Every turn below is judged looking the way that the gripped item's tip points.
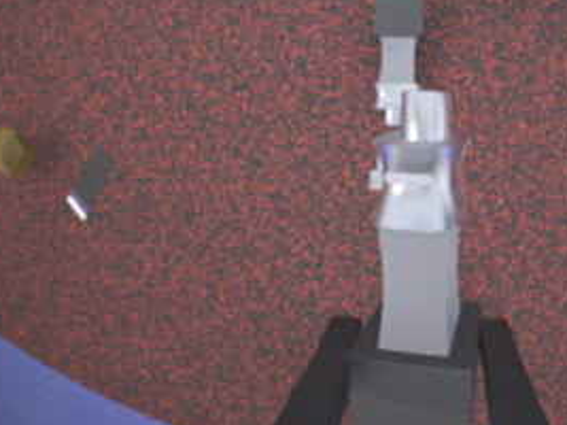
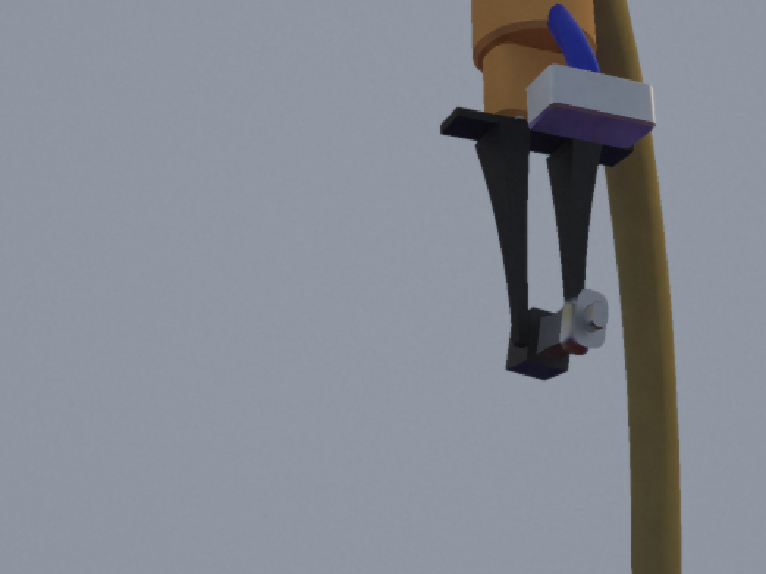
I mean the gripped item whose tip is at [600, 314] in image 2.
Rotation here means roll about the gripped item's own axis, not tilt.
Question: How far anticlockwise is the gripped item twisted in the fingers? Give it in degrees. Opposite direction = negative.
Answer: +9

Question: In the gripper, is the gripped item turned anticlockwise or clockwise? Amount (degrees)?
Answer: 9° anticlockwise

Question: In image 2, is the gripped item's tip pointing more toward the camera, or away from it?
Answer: Toward
